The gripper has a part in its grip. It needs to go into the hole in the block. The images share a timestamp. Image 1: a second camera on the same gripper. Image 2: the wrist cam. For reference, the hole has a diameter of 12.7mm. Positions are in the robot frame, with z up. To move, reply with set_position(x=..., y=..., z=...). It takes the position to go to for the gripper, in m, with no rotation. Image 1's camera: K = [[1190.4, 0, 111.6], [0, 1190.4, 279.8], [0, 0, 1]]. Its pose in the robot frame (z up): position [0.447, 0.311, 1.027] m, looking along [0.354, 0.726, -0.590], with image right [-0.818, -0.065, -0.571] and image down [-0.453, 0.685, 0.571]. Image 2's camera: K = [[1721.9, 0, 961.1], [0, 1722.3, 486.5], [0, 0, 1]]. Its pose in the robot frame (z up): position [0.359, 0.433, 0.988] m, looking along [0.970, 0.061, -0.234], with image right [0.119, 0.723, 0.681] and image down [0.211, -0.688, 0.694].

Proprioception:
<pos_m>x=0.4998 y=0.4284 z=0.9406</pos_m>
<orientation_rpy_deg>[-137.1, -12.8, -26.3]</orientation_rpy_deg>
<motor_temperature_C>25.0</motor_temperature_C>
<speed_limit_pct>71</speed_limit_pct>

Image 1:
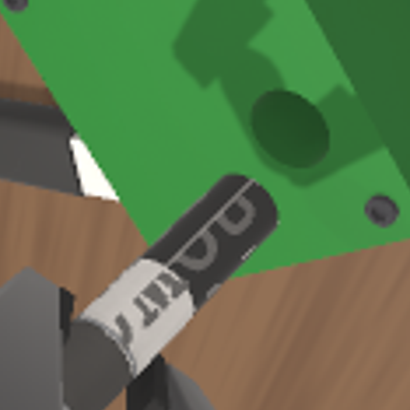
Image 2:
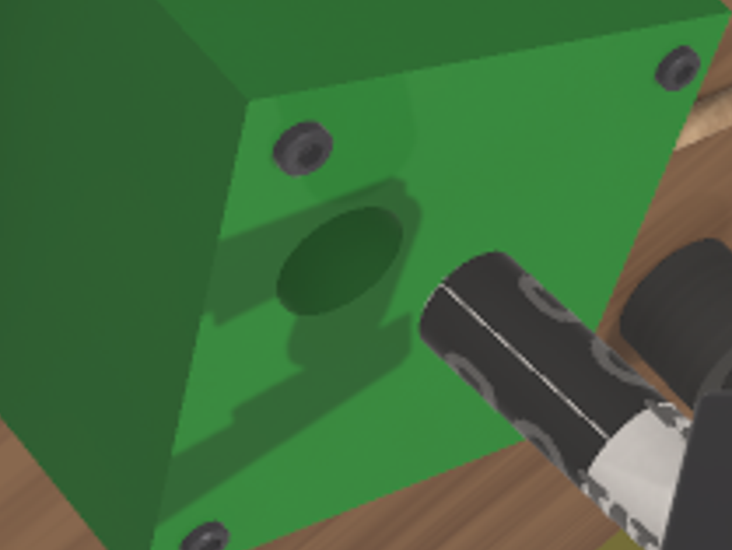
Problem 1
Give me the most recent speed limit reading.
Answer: 71%
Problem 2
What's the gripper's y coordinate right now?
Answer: 0.4284
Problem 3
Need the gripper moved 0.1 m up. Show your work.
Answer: Now at x=0.4998 y=0.4284 z=0.9406
Move by x=0.0000 y=0.0000 z=0.1000
x: 0.4998 + 0.0000 = 0.4998
y: 0.4284 + 0.0000 = 0.4284
z: 0.9406 + 0.1000 = 1.0406
Answer: set_position(x=0.4998, y=0.4284, z=1.0406)
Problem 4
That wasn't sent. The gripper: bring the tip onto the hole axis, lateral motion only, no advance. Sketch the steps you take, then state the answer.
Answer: Now at x=0.4998 y=0.4284 z=0.9406
Move by x=0.0006 y=-0.0060 z=0.0000
x: 0.4998 + 0.0006 = 0.5004
y: 0.4284 - 0.0060 = 0.4224
z: 0.9406 + 0.0000 = 0.9406
Answer: set_position(x=0.5004, y=0.4224, z=0.9406)
